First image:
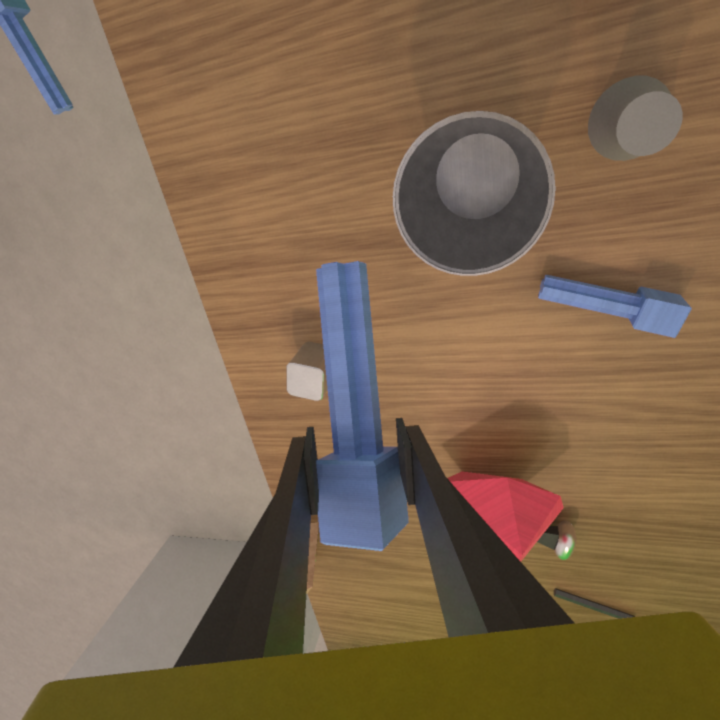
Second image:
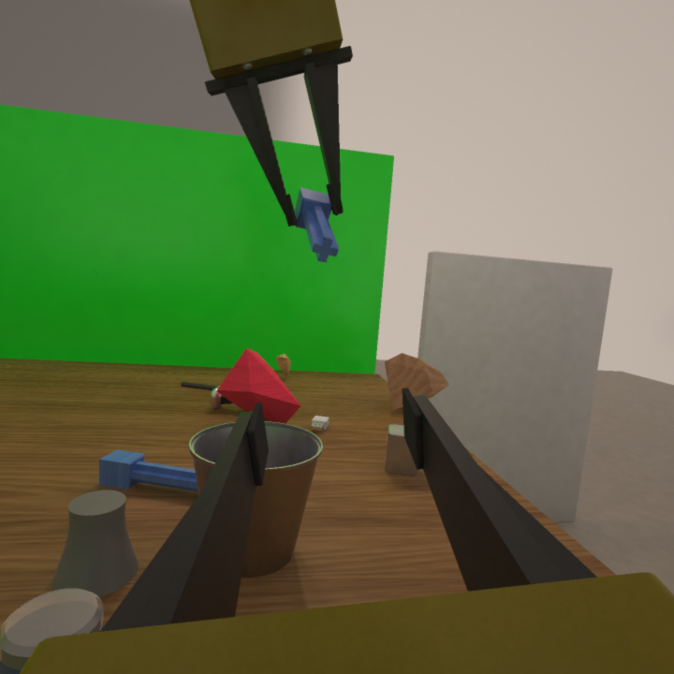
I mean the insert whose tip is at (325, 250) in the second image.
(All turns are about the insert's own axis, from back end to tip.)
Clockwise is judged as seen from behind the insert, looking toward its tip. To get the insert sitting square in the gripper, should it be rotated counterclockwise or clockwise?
clockwise

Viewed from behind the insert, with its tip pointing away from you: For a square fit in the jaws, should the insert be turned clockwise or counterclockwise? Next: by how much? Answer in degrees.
28 degrees clockwise

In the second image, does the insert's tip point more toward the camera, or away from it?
toward

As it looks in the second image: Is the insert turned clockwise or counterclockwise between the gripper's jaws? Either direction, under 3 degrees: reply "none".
clockwise

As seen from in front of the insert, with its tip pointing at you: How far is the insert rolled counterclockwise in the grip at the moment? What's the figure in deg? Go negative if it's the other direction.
-28
